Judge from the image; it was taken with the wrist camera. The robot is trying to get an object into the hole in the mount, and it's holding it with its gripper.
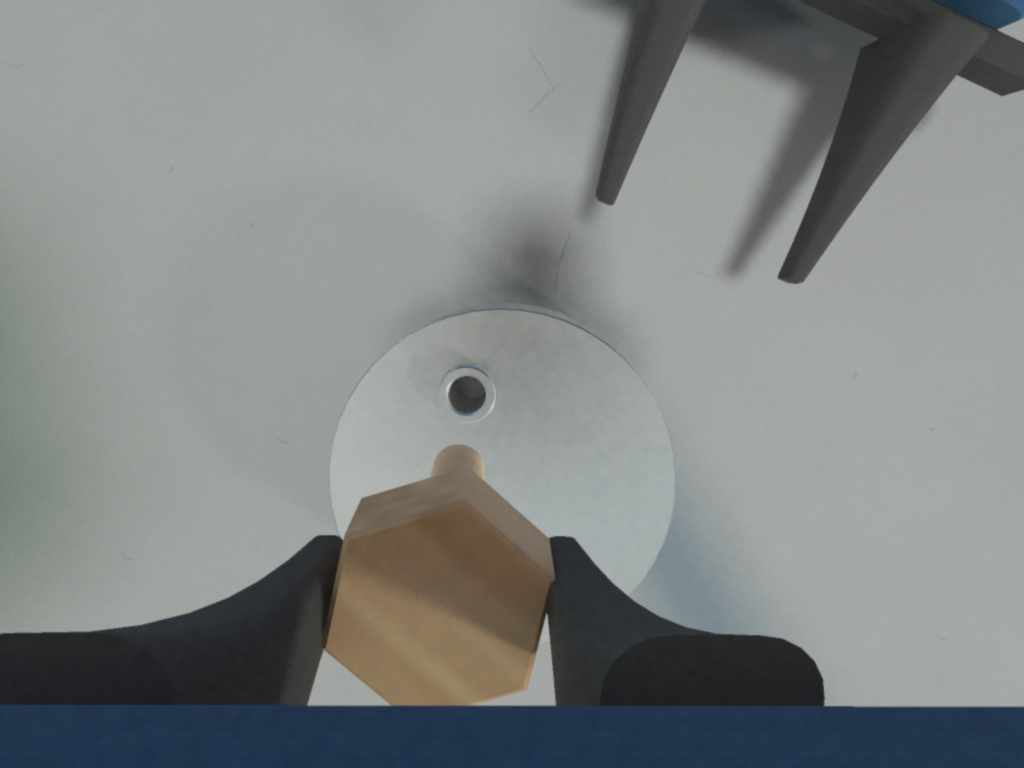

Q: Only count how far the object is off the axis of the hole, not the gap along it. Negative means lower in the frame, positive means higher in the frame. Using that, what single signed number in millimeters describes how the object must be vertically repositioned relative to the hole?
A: +3.0 mm
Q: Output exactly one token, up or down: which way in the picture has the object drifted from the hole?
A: down
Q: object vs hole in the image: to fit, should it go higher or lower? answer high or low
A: high
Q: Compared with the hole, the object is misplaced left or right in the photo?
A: Right
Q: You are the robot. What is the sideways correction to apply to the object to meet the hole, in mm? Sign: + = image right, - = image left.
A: -2.9 mm
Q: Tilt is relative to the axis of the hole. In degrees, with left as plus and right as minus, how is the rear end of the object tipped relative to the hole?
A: -2.4°
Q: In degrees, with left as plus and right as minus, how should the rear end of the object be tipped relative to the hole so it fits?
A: +2.4°
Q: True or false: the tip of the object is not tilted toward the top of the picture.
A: False
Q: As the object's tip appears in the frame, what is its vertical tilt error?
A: Tip tilted up
